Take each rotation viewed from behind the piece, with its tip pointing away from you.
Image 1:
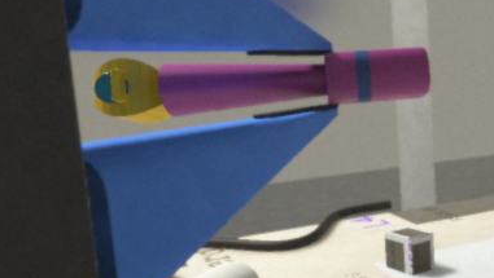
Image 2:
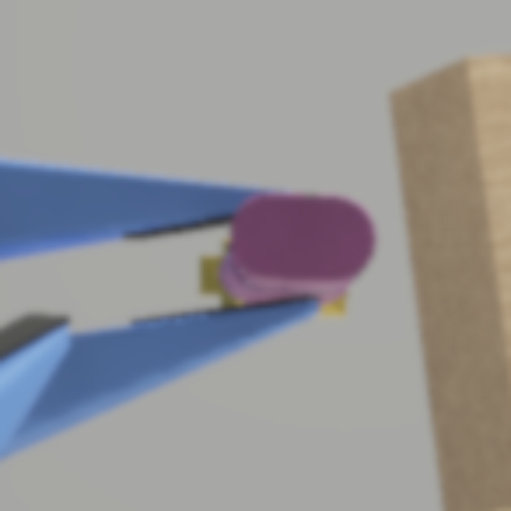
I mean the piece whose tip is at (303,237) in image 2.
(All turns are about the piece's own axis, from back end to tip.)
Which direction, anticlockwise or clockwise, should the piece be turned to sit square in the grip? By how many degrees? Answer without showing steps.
8° clockwise
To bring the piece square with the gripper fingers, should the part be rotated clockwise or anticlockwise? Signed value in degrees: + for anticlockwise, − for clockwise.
-8
